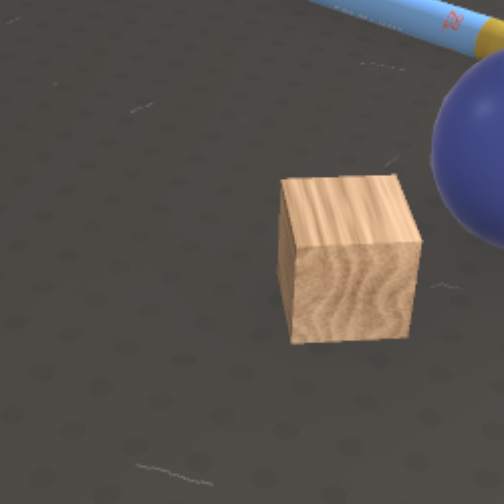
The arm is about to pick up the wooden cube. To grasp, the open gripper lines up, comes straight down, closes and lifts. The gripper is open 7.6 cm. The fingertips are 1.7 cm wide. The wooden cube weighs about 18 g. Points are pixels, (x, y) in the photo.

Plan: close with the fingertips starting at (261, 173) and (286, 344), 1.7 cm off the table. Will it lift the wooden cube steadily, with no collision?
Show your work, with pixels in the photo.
Way in: clear.
The fingers overlap it by 1.4 cm from their tips.
Width at the pads: 3.0 cm
Once gripped, the pads press on it head-on.
Weight: about 18 g
Center of mass: (344, 258), 1.4 cm horizontally from the middle of where it's gripped
The pads can hold that.
Answer: Yes
